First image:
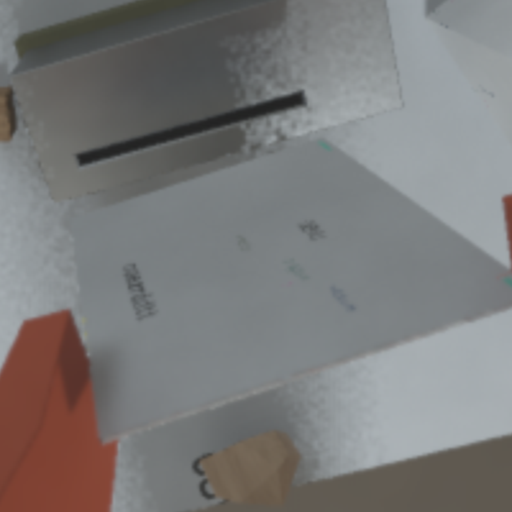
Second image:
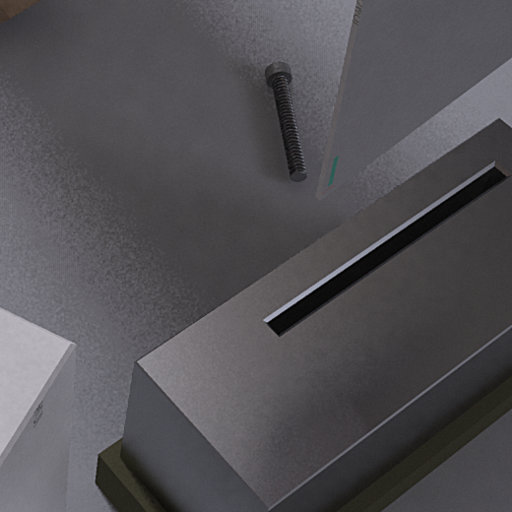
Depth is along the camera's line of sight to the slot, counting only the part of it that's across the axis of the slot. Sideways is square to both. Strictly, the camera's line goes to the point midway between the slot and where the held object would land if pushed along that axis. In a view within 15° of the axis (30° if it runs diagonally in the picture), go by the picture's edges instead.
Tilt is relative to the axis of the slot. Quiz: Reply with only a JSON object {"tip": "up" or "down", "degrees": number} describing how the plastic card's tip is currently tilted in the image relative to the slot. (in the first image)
{"tip": "down", "degrees": 2}
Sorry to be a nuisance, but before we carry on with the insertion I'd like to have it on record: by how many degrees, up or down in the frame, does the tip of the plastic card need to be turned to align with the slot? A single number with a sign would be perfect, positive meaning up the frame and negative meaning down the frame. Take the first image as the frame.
+2°
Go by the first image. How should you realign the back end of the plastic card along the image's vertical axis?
Tilt it down
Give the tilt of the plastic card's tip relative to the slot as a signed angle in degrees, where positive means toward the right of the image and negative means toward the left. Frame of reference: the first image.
-7°
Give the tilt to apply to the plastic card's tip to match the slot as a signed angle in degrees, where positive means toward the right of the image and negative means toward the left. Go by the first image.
+7°
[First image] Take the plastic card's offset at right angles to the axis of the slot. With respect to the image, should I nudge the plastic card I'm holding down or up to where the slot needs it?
up
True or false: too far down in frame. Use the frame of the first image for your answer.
True
